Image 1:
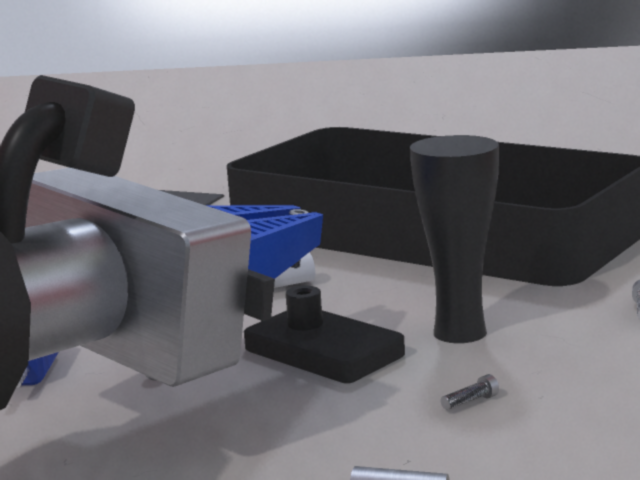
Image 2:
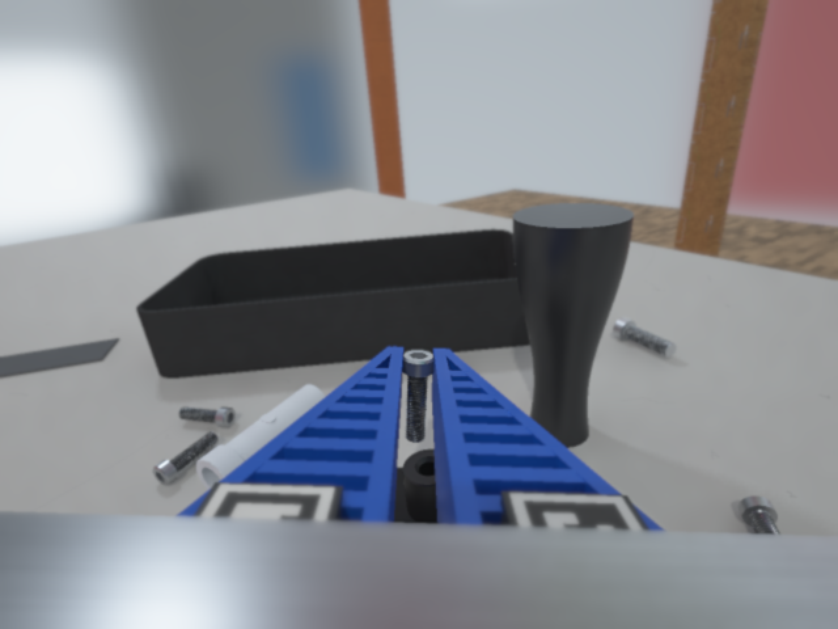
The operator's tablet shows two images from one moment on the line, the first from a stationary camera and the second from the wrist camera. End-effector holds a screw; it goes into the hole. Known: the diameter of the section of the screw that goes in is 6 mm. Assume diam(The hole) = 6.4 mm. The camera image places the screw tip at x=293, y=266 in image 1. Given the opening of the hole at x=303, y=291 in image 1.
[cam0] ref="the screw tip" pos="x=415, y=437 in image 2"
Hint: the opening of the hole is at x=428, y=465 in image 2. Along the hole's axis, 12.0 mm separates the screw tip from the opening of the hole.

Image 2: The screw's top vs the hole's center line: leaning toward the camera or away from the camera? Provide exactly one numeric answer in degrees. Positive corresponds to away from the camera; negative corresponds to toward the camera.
6.7
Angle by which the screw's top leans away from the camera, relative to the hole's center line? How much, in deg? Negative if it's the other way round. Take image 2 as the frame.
6.7
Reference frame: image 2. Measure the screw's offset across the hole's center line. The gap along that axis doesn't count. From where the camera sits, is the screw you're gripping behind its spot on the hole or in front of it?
In front
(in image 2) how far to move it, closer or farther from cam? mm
farther, 1 mm
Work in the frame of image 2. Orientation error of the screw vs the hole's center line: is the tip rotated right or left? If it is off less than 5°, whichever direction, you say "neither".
Left
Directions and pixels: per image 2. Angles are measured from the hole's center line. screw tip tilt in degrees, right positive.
-6.8
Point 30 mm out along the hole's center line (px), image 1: x=298, y=229
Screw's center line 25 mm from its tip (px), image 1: x=299, y=214
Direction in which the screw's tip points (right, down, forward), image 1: [-0.10, 0.95, 0.28]
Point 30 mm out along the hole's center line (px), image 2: x=421, y=382
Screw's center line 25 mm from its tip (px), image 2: x=418, y=359
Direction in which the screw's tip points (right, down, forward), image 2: [-0.04, 0.95, 0.29]
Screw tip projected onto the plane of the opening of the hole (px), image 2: x=418, y=469
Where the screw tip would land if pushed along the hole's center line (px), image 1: x=295, y=290
